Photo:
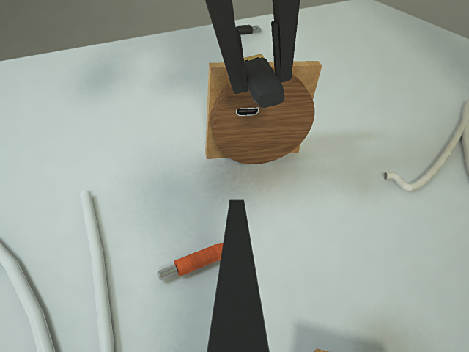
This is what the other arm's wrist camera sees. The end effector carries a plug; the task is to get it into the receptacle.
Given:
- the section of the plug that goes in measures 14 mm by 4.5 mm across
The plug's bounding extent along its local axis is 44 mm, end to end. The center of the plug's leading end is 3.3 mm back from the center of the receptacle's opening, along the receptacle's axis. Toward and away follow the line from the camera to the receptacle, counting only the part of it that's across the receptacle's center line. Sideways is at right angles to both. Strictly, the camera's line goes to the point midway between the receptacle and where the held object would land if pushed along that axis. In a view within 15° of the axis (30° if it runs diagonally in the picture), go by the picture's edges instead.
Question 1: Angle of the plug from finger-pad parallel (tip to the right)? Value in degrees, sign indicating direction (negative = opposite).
+1
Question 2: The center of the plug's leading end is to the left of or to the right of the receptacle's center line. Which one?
right
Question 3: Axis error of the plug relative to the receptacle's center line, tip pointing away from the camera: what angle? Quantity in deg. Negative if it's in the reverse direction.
+2
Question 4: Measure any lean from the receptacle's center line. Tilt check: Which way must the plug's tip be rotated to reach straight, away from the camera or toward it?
The tip must be rotated 2° toward the camera.
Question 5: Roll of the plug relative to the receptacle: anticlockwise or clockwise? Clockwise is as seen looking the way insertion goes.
anticlockwise
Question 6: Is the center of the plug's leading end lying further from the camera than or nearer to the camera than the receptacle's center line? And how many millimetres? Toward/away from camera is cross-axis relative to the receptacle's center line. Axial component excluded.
nearer, 34.9 mm
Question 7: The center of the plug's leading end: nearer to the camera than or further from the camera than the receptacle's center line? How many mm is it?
nearer, 34.9 mm
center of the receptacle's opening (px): x=247, y=111
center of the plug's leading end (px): x=250, y=59
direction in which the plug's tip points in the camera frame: [-0.20, -0.67, 0.72]
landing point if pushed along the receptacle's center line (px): x=248, y=57
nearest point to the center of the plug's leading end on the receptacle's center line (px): x=248, y=114
